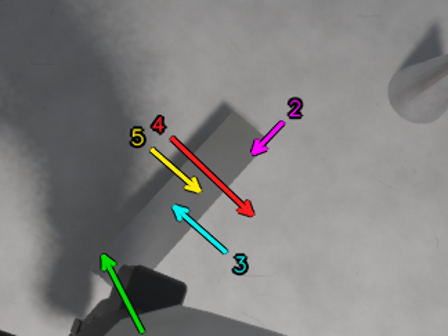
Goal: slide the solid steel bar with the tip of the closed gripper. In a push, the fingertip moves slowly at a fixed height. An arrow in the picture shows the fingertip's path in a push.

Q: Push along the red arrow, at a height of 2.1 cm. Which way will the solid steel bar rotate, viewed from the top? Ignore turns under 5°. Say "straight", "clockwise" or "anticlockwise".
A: clockwise
